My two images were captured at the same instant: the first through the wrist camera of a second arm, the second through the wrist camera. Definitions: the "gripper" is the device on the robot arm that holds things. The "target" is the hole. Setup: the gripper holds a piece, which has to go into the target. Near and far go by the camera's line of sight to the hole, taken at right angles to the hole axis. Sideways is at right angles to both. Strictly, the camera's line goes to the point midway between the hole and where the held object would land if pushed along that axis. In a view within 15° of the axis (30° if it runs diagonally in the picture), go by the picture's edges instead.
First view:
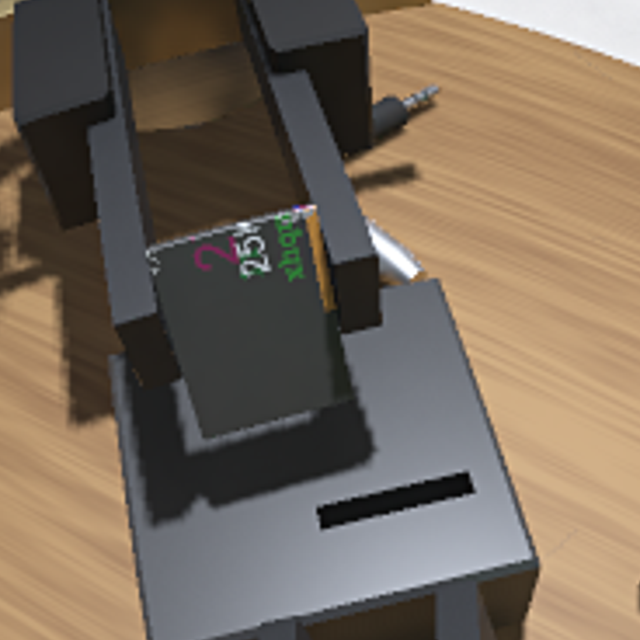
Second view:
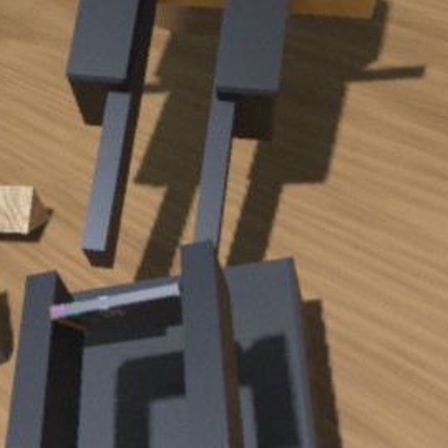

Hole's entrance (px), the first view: (395, 499)
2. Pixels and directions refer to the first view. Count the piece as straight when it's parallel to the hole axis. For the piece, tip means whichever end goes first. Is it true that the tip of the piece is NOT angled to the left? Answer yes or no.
yes
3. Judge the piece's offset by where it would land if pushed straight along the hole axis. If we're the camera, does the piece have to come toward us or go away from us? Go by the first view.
toward us
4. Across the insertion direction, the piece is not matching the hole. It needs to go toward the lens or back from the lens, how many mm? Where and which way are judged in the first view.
Toward the lens, 9.3 mm.
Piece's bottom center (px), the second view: (157, 324)
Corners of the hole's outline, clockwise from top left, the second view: (66, 335), (167, 320), (166, 335), (64, 350)
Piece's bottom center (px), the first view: (277, 417)
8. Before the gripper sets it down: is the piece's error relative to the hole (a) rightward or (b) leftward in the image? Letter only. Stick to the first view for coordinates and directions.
b
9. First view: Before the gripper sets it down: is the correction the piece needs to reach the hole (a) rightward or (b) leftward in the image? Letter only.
a
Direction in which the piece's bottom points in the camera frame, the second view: [0.23, 0.19, 0.95]
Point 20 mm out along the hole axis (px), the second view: (87, 287)
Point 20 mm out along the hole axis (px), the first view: (391, 437)
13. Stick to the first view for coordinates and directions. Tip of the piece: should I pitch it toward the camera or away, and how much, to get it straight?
Away, 27°
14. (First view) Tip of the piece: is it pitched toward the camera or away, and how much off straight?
Toward, 27°
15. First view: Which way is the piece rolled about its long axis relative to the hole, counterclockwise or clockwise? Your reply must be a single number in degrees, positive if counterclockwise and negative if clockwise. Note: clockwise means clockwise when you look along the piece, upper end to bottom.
+2
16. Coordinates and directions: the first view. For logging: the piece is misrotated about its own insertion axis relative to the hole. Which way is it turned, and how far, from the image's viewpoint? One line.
counterclockwise 2 degrees
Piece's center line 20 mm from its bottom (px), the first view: (248, 301)
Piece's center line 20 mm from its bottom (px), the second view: (132, 310)
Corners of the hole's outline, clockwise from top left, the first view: (315, 507), (468, 470), (475, 493), (321, 530)
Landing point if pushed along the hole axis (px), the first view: (291, 468)
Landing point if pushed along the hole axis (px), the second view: (176, 364)
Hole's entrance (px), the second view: (115, 335)
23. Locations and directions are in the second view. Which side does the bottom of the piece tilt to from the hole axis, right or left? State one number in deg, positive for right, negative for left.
+10
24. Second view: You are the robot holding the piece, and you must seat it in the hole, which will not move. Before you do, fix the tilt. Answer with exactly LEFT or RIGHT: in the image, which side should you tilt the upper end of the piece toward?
RIGHT
